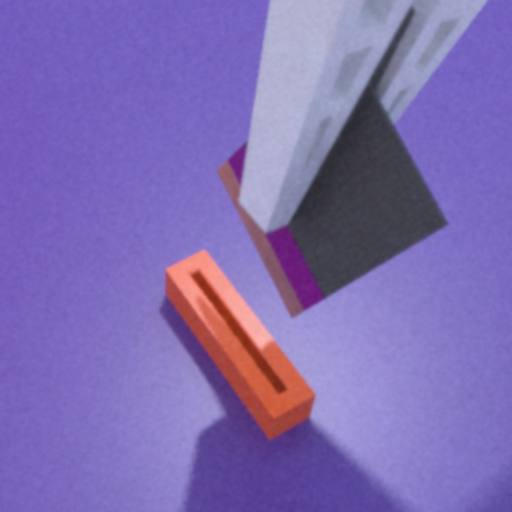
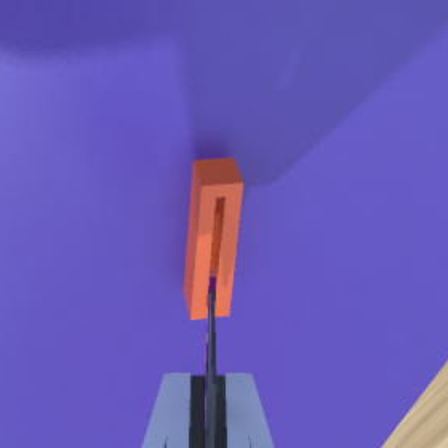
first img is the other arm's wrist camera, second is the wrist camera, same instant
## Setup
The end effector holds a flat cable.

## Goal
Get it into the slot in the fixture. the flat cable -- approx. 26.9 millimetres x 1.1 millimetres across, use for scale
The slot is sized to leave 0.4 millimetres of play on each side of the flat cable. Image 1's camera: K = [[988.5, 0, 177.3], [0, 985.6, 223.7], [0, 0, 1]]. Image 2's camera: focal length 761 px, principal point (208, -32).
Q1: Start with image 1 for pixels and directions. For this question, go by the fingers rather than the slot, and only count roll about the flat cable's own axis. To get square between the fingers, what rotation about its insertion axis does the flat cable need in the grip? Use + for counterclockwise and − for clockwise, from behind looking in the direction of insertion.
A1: 2°
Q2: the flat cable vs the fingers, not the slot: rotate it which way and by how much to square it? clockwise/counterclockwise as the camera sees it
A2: counterclockwise, 2°
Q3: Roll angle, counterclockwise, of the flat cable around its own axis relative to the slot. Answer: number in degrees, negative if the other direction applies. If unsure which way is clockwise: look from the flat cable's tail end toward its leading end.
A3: -1
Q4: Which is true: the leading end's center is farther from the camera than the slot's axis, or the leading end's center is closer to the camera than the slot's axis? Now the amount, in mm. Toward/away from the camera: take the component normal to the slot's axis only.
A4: 6 mm farther
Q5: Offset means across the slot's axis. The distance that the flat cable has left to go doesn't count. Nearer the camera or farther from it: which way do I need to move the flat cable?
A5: Nearer the camera.
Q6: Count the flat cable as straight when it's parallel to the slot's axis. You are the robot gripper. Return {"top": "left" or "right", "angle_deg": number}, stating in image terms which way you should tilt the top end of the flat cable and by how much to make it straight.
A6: {"top": "left", "angle_deg": 24}
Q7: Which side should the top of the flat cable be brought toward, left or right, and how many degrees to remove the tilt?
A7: Left, 24°
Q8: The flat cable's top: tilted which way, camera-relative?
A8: Toward the camera.
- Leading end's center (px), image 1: (256, 242)
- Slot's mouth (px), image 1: (237, 329)
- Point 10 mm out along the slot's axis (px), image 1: (240, 297)
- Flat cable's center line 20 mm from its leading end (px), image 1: (319, 192)
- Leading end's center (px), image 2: (209, 341)
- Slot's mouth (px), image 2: (216, 253)
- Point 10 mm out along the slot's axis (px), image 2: (227, 291)
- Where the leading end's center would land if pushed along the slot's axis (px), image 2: (191, 270)
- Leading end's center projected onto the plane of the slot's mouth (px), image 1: (249, 300)
